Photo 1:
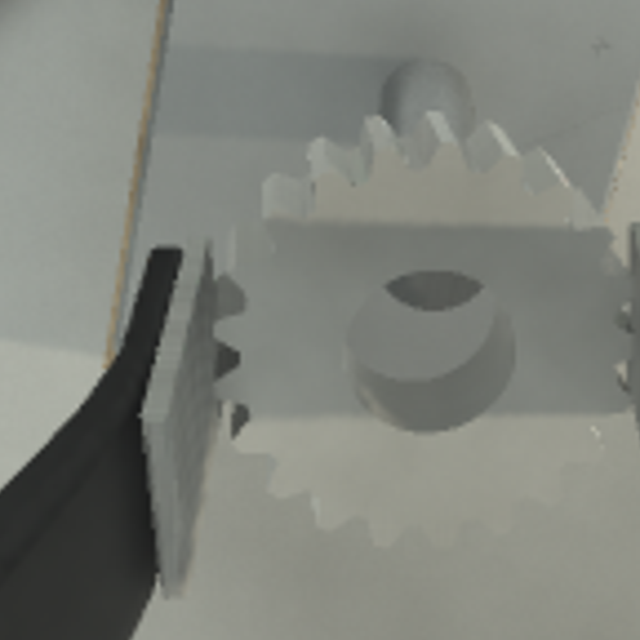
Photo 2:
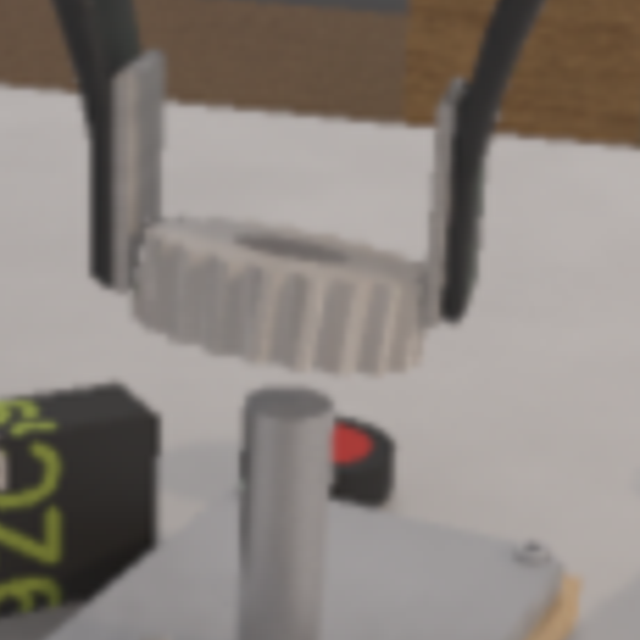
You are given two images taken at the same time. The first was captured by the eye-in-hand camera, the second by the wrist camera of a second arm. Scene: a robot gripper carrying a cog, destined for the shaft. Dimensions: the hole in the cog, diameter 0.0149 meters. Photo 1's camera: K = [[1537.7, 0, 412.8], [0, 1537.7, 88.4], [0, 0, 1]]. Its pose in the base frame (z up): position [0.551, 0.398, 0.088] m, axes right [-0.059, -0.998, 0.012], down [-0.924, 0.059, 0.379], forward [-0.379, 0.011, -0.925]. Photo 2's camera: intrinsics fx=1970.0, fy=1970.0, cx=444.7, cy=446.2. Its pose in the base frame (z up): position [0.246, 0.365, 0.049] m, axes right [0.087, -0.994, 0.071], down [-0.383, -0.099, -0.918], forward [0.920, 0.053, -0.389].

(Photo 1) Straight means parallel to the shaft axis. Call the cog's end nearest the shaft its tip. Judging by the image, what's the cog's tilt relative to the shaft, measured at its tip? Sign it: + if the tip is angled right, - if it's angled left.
-5.8°
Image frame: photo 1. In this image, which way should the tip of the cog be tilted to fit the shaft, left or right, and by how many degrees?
Right, 5.8 degrees
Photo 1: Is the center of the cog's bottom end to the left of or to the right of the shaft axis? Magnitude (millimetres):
left, 1.9 mm
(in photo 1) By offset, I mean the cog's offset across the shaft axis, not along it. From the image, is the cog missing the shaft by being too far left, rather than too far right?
Yes
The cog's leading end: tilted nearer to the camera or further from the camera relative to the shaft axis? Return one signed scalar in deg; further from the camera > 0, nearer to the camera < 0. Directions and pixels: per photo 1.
9.2
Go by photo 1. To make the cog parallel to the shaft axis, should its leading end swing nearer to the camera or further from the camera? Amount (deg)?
nearer, 9.2°
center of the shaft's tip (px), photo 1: (434, 259)
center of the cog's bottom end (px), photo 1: (416, 305)
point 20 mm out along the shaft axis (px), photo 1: (440, 371)
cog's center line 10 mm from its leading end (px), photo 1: (428, 347)
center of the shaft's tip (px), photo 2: (288, 402)
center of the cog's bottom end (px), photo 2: (276, 336)
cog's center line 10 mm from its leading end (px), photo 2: (290, 258)
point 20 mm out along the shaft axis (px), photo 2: (295, 252)
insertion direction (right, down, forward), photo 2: [-0.07, 0.92, 0.39]
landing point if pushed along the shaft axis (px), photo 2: (274, 400)
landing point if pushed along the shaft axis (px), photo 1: (415, 260)
